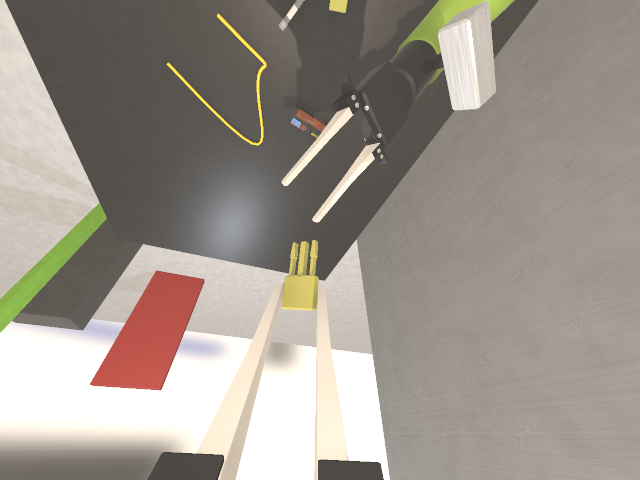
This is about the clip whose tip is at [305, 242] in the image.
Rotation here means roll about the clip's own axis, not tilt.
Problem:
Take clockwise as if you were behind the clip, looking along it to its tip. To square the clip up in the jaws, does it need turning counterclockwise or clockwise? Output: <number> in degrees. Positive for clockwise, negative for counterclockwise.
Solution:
30

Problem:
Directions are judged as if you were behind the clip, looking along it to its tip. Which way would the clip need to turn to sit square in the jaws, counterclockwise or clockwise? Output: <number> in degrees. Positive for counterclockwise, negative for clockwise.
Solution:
-30
